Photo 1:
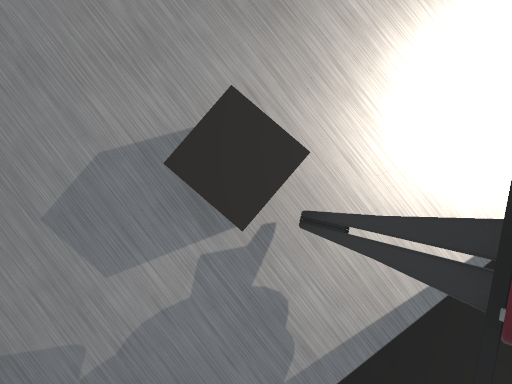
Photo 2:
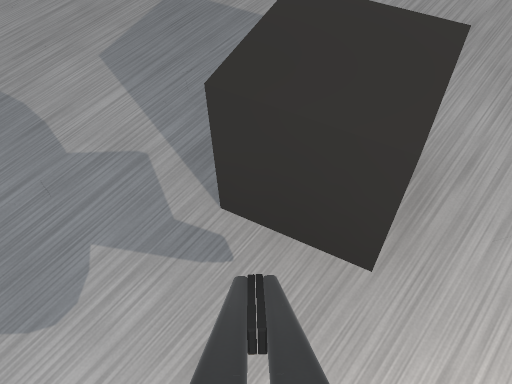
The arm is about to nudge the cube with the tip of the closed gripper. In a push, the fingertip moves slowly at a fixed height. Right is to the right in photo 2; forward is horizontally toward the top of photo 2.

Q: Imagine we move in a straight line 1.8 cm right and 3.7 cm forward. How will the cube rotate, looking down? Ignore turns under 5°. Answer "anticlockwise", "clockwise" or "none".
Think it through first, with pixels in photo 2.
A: The push goes from [255, 283] to [306, 184].
In photo 2, it goes mostly up.
The center of mass is at [332, 126]. Projected to the push's height, it's at [327, 153].
The push's line passes through the center of mass.
Pushing up, through the center of mass, slides it with almost no turn.
Answer: none
